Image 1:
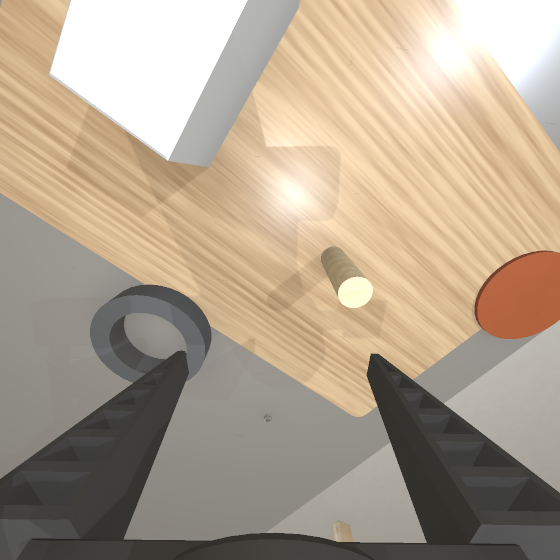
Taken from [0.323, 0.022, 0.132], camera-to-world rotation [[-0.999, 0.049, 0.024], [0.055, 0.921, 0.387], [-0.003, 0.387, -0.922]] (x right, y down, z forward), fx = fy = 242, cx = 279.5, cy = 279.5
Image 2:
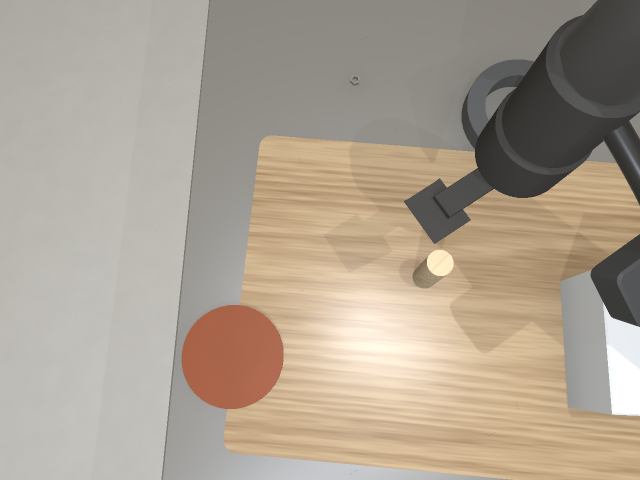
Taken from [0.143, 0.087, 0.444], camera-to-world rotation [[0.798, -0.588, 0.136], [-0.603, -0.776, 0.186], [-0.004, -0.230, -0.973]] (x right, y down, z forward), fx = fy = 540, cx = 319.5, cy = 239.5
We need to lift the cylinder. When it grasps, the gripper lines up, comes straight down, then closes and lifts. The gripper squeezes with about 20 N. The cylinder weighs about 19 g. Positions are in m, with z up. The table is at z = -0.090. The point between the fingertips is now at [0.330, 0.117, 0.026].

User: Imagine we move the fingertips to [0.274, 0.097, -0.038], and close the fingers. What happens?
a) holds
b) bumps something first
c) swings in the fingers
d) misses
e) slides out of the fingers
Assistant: a

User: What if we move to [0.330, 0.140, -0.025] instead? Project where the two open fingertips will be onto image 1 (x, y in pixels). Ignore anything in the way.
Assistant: [216, 340] and [344, 341]

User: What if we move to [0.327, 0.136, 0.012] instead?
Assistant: [204, 370] and [363, 372]

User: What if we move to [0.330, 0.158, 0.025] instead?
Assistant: [200, 413] and [362, 415]

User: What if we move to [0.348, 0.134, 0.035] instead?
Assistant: [154, 400] and [337, 402]

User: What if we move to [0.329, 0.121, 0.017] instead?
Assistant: [195, 357] and [365, 360]

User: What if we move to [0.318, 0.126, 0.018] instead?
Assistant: [215, 364] and [384, 367]

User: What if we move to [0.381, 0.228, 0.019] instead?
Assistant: [153, 474] and [285, 476]

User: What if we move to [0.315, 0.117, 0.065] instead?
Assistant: [188, 428] and [436, 431]
